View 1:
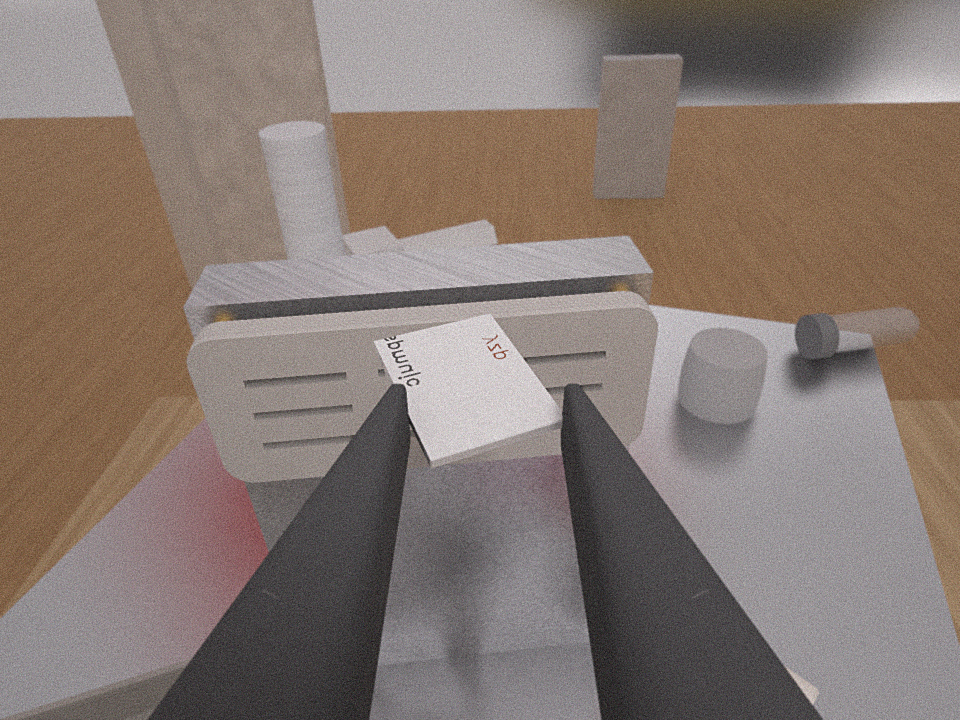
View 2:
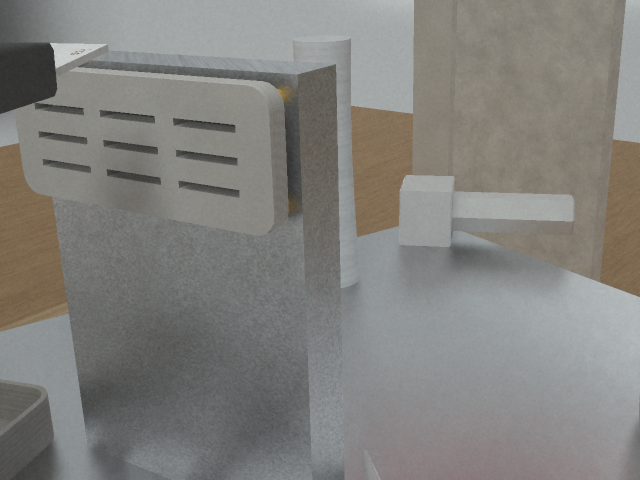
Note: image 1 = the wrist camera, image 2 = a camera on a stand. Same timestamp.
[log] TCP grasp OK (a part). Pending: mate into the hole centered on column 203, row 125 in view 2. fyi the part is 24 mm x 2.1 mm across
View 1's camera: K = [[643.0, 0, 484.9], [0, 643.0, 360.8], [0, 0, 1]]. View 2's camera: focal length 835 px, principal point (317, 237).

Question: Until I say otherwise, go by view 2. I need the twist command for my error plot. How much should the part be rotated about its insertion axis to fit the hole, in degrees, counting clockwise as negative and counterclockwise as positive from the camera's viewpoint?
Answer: 2°

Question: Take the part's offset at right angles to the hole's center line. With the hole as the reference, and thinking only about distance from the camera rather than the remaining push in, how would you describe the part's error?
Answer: Further from the camera than the target

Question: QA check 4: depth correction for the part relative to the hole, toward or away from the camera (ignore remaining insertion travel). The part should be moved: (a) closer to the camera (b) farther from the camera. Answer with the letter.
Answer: a

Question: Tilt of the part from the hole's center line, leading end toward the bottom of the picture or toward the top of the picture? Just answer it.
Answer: Up

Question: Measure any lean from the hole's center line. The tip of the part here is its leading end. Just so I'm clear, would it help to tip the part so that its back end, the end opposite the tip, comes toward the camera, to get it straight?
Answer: No

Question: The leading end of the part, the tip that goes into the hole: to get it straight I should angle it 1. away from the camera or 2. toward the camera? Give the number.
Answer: 2
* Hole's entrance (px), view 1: (557, 358)
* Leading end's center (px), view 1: (433, 330)
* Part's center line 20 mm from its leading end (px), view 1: (472, 395)
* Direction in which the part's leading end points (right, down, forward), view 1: [-0.40, -0.60, 0.69]
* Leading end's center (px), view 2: (71, 46)
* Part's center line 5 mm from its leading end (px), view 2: (62, 50)
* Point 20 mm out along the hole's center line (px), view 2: (159, 139)
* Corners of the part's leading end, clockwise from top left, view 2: (34, 42), (108, 44), (109, 51), (35, 49)
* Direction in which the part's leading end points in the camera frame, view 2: [0.25, -0.42, 0.87]
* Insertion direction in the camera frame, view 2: [0.53, -0.30, 0.79]
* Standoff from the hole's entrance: 21 mm
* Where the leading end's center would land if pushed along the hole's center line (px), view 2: (123, 38)
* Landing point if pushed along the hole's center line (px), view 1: (429, 278)

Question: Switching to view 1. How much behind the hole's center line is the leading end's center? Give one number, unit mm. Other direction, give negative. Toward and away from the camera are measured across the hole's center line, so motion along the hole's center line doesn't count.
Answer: -30
